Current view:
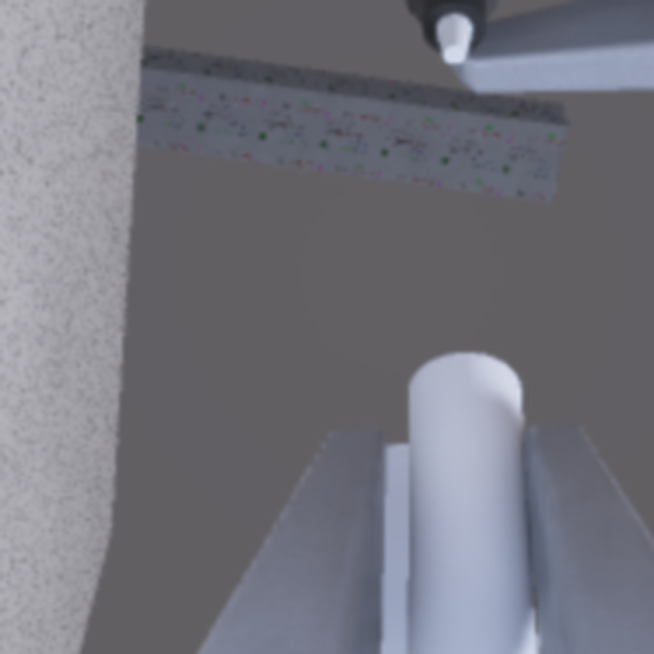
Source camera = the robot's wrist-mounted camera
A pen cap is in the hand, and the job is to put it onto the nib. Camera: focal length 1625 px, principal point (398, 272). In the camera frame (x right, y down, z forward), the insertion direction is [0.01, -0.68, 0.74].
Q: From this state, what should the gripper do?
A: It's lined up and straight, so push it straight on.

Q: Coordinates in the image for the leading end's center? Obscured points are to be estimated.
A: (464, 390)

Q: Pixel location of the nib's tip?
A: (454, 54)

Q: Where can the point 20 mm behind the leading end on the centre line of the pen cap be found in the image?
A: (468, 533)

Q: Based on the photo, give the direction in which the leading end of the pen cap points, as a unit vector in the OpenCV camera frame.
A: [0.01, -0.68, 0.74]

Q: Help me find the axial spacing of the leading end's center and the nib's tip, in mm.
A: 64.6

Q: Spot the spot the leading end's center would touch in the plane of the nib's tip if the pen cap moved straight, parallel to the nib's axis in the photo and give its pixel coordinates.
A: (454, 54)

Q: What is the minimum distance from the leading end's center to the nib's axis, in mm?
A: 0.0

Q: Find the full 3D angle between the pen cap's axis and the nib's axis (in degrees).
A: 0
